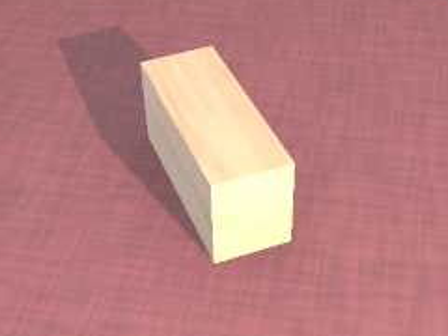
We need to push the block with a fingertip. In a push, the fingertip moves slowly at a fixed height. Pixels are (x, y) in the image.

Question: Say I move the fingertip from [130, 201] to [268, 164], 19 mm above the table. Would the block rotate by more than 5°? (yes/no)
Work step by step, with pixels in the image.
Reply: In the image, it goes mostly right.
The center of mass is at [213, 148].
The push's line passes below the center of mass.
Pushing right, below the center of mass, turns it counterclockwise.
Answer: yes
